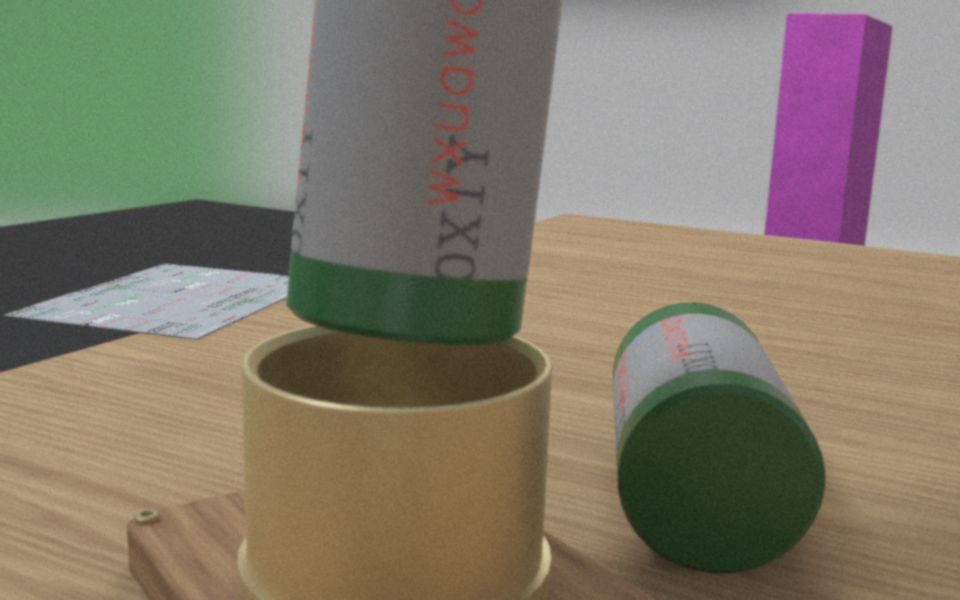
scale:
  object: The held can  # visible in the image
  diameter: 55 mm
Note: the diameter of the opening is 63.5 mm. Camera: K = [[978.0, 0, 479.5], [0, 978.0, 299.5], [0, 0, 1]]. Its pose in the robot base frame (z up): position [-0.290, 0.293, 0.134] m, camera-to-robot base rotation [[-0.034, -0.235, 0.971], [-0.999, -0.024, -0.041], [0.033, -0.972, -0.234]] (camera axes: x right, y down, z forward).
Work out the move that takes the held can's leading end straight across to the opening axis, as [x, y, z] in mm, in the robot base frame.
[-7.6, 0.7, 0.0]
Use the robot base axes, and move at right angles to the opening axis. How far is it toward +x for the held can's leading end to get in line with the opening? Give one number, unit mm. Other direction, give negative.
-7.6
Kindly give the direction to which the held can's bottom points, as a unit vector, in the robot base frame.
[-0.11, 0.09, -0.99]
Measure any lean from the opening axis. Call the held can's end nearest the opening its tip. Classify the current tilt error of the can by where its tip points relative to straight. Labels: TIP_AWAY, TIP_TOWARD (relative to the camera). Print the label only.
TIP_TOWARD
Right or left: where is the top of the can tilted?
right
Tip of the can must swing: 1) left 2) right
2
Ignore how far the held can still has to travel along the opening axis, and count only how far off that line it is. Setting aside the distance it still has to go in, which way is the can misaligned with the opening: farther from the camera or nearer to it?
Farther
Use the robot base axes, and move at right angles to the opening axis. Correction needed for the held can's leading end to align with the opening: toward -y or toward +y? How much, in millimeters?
+y, 0.7 mm
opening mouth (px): (399, 357)
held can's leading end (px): (403, 323)
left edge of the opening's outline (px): (258, 355)
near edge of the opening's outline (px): (397, 404)
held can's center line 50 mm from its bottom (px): (427, 107)
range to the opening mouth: 22.5 cm
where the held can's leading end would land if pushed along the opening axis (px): (403, 347)
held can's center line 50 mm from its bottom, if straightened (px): (407, 106)
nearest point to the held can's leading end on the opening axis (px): (399, 331)
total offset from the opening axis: 7.7 mm
